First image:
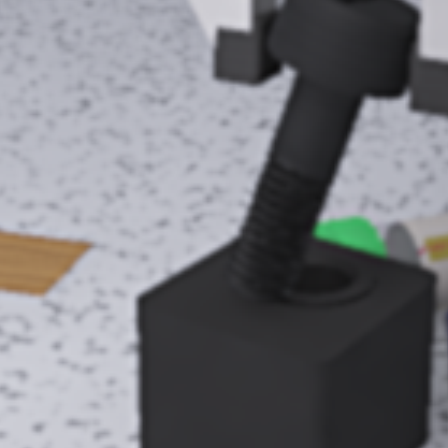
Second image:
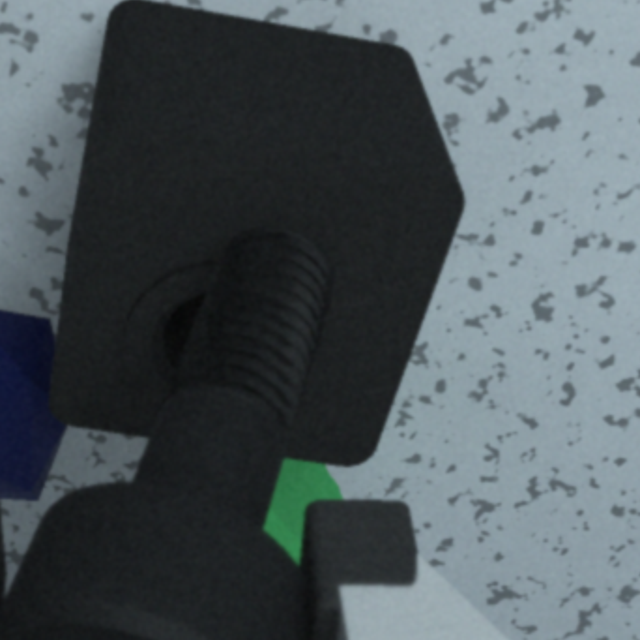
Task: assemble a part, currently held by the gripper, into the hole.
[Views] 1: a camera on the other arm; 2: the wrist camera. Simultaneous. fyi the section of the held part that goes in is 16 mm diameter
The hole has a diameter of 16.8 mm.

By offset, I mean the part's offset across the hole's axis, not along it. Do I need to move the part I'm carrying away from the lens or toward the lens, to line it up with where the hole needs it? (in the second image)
I need to move it away from the lens.

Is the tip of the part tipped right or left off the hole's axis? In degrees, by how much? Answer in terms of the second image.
17° right

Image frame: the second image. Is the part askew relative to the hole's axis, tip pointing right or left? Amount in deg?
17° right

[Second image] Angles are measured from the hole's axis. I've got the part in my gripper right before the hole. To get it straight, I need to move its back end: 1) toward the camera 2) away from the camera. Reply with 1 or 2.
1
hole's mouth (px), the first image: (314, 273)
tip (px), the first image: (257, 285)
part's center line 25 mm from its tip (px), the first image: (295, 183)
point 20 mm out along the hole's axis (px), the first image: (316, 190)
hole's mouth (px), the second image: (221, 347)
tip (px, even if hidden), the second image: (278, 270)
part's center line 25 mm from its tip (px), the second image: (233, 401)
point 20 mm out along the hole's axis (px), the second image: (226, 440)
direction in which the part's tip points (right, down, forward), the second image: [0.28, -0.63, 0.72]
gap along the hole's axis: 2 mm
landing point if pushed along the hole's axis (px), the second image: (277, 260)
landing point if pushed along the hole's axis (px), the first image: (257, 295)
